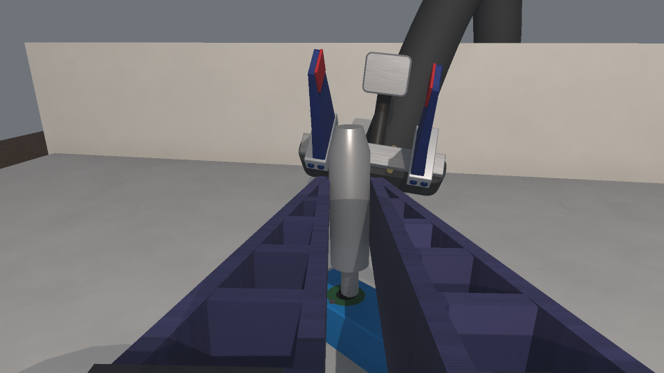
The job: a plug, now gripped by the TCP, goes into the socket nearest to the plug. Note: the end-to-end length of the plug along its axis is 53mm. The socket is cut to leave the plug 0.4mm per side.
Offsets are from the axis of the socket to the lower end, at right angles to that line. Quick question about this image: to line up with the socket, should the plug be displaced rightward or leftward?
It should be displaced leftward.
